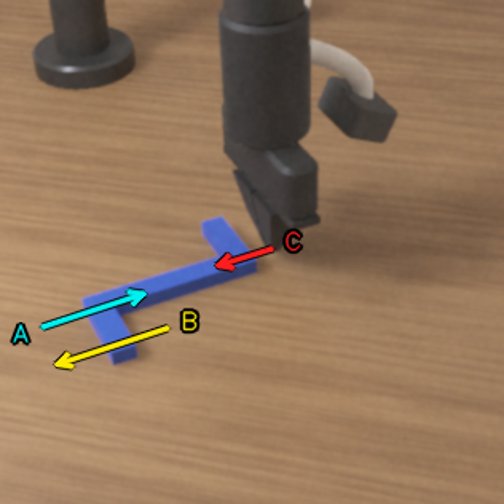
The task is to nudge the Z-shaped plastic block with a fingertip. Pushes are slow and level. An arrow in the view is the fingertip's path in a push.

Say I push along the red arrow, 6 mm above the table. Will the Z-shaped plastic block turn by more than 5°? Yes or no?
No
